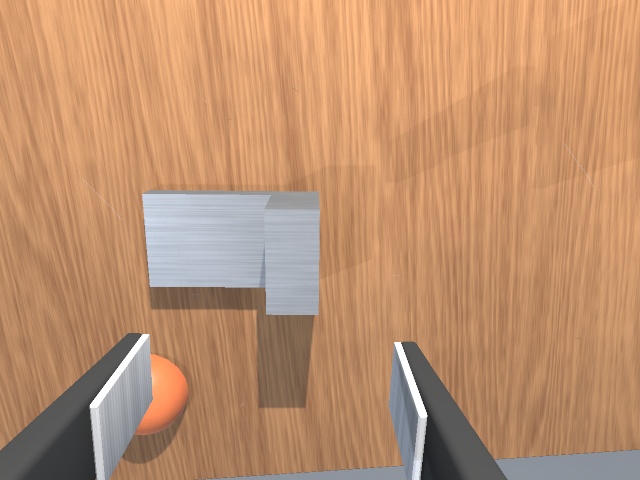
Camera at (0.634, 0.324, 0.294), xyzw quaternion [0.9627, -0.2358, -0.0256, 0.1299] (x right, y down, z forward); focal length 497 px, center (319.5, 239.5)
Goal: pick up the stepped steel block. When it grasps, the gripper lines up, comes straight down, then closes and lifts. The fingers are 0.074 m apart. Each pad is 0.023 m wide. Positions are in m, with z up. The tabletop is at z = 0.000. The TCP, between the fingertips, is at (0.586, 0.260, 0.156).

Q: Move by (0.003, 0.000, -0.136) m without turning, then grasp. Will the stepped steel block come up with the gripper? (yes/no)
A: yes
